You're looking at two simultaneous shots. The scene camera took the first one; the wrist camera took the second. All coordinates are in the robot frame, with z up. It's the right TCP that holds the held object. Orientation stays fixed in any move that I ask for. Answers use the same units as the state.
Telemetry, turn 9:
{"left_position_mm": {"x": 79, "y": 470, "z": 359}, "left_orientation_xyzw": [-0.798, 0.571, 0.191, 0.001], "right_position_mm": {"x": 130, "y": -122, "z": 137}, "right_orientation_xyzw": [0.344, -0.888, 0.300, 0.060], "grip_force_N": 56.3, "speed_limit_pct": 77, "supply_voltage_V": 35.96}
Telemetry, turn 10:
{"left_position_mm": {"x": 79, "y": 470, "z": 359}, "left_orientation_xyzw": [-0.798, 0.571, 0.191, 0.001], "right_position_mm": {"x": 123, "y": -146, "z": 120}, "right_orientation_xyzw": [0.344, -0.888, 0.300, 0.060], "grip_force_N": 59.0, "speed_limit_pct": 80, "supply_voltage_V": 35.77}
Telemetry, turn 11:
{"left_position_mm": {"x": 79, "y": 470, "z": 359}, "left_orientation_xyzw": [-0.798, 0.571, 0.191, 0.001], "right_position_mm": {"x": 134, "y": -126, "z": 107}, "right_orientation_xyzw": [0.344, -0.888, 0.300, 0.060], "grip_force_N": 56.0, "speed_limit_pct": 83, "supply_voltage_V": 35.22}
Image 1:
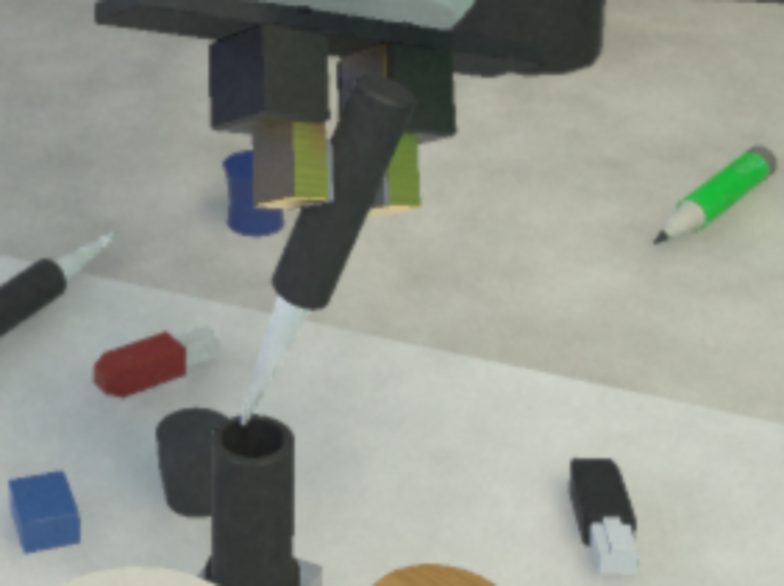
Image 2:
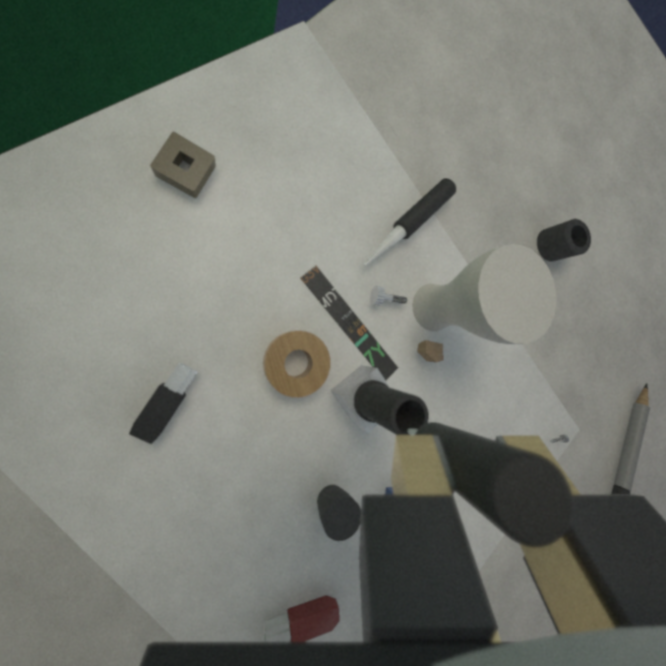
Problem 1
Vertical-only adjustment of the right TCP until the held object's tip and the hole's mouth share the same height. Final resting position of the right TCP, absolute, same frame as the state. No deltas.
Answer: {"x": 134, "y": -126, "z": 106}
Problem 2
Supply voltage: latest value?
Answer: 35.22 V
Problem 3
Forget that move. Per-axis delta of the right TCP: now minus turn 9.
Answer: {"x": 4, "y": -4, "z": -30}
